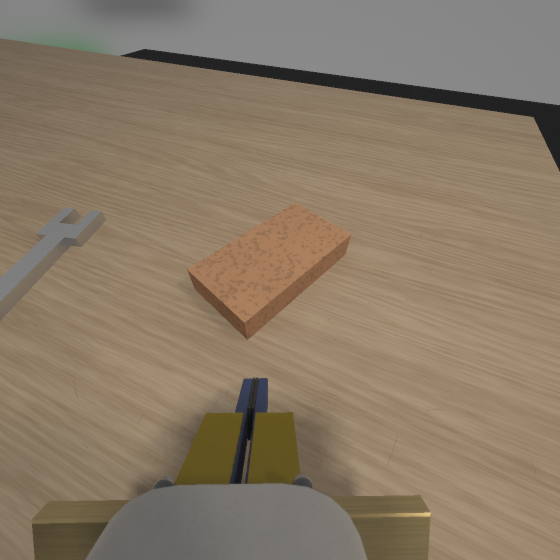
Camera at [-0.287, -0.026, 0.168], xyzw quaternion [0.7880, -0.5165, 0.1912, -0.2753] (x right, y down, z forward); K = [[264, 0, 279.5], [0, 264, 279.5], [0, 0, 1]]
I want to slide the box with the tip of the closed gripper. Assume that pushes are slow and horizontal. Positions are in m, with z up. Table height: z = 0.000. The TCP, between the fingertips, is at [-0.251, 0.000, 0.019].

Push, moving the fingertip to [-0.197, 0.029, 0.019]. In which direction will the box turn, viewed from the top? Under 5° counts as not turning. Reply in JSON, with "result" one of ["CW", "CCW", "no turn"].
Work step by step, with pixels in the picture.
The push goes from [255, 390] to [253, 299].
In the picture, it goes mostly up.
The center of mass is at [274, 261]. Projected to the push's height, it's at [274, 255].
The push's line passes left of the center of mass.
Pushing up, left of the center of mass, turns it clockwise.
Answer: {"result": "CW"}

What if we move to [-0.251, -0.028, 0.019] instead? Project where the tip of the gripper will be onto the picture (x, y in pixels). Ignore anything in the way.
[305, 413]

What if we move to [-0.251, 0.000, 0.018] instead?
[255, 391]

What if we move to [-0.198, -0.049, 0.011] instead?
[363, 347]

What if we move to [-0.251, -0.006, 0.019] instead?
[267, 396]
